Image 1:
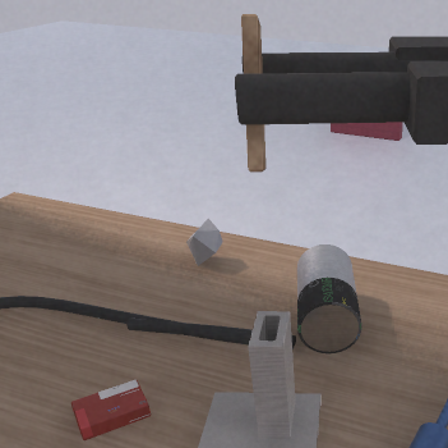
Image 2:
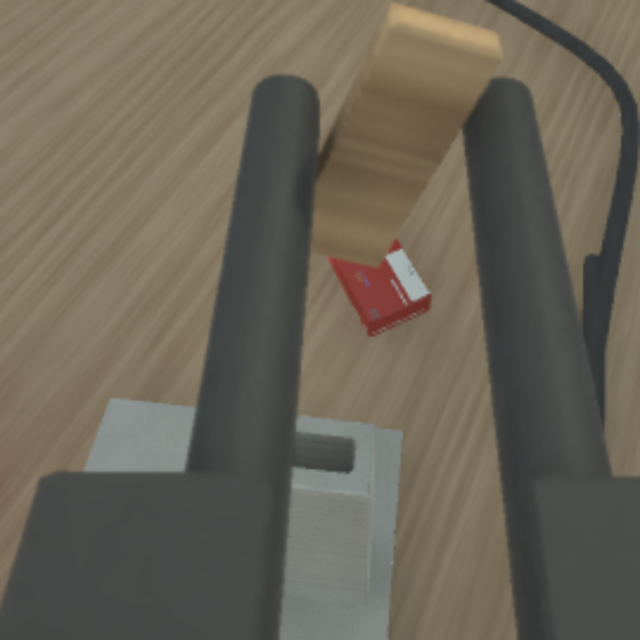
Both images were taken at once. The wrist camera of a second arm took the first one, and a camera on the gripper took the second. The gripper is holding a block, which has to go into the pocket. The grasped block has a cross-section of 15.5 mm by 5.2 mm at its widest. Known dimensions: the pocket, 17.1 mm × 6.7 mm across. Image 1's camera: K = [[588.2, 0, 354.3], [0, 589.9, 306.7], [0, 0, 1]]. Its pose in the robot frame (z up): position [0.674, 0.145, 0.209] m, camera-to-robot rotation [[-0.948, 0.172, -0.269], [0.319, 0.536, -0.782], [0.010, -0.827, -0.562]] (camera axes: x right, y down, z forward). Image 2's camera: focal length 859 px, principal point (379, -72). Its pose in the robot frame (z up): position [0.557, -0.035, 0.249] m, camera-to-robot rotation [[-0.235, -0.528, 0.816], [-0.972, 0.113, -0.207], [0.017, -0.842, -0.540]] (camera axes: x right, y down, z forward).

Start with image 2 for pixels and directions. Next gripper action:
Tilt the block's tail end 19° left and 3° farther from the camera, pivoting on its tip. Twist it 6° clockwise, as seen from its tail end. Move the block 4.6 mm left. Then guide it straight in.
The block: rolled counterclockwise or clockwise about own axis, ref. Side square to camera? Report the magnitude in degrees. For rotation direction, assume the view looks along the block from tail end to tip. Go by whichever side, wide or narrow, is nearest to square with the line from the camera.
counterclockwise, 21°
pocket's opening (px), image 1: (269, 327)
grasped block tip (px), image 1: (257, 171)
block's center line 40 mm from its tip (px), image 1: (252, 45)
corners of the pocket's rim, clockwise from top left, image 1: (264, 315), (280, 315), (275, 340), (258, 340)
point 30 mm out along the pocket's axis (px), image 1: (264, 262)
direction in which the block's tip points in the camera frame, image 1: [0.00, 0.97, 0.26]
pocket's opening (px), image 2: (312, 451)
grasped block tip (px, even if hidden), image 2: (331, 246)
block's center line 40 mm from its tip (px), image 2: (425, 71)
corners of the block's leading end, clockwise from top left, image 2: (289, 225), (374, 245), (374, 267), (287, 247)
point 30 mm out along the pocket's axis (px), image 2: (308, 365)
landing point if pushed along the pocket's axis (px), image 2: (335, 451)
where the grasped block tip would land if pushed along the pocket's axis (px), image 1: (270, 321)
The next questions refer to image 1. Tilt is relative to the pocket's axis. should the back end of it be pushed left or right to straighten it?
left
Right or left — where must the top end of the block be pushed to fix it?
It must be pushed to the left.
